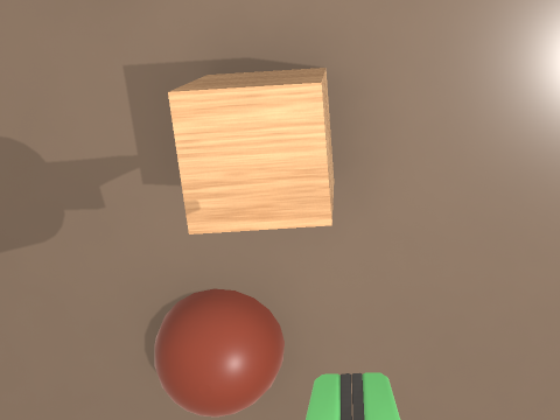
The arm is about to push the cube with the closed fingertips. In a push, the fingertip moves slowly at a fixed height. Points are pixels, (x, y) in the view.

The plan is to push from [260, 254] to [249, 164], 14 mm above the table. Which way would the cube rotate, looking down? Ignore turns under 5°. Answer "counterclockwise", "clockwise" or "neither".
clockwise
